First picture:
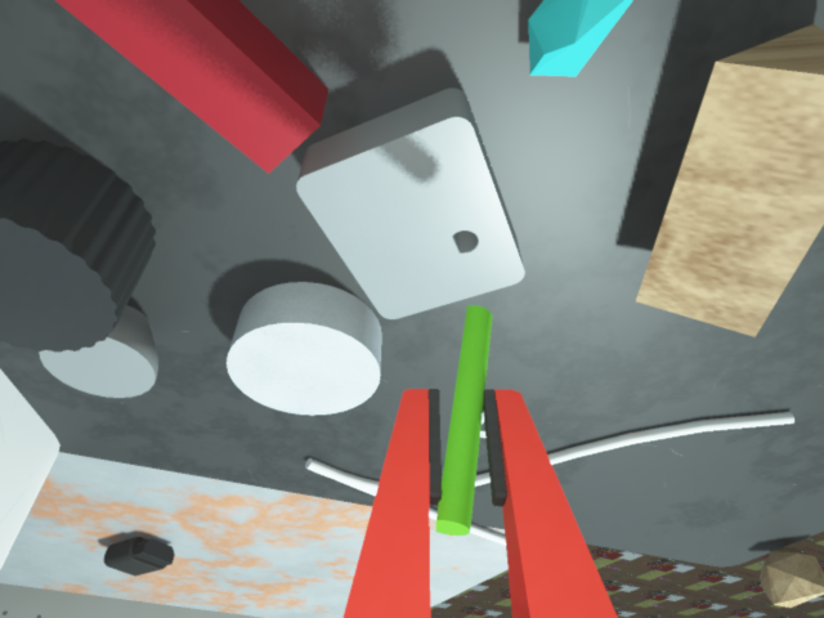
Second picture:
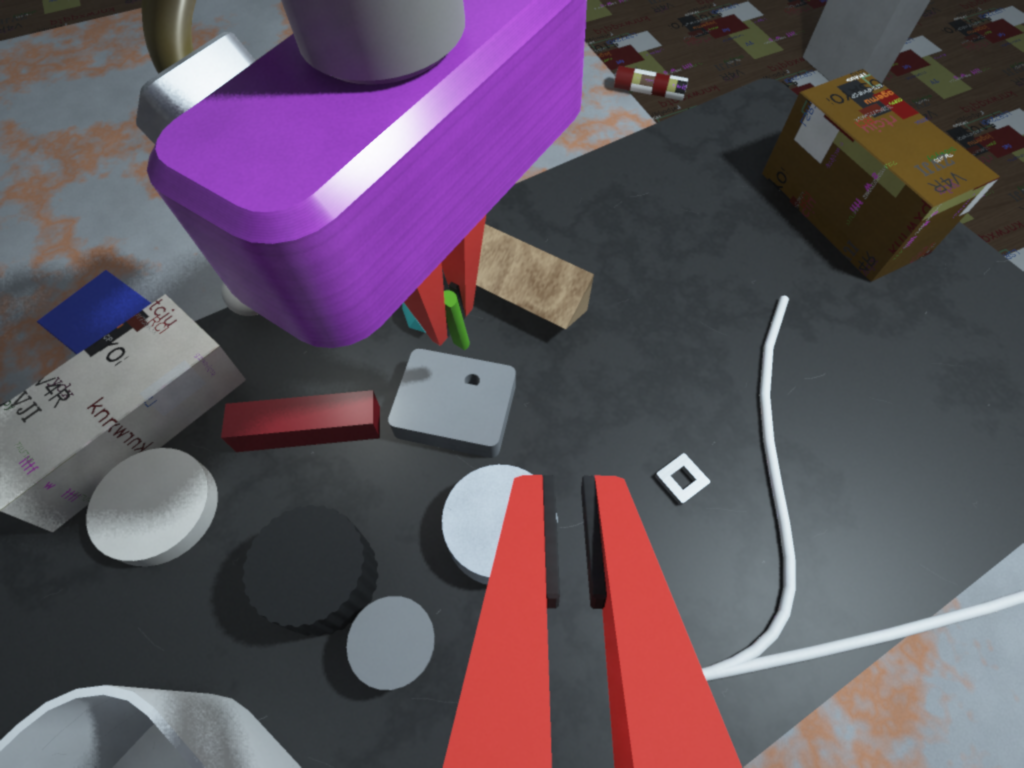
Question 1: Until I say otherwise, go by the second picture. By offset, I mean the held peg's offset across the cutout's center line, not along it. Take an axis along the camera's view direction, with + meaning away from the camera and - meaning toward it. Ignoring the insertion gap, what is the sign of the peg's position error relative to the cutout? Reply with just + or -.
+

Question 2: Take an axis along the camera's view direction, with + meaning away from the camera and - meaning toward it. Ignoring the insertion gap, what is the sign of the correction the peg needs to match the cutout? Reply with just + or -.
-

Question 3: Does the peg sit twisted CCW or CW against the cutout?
It sits twisted 22° CW.

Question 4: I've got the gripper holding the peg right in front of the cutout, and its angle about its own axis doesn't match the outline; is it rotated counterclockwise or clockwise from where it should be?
It's rotated 22° clockwise from where it should be.

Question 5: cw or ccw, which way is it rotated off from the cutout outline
cw

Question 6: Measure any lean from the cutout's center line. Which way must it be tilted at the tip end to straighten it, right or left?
left

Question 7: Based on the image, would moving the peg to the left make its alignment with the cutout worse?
Yes

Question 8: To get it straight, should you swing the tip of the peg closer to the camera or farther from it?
closer

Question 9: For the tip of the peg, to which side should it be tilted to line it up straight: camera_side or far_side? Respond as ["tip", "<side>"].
["tip", "camera_side"]
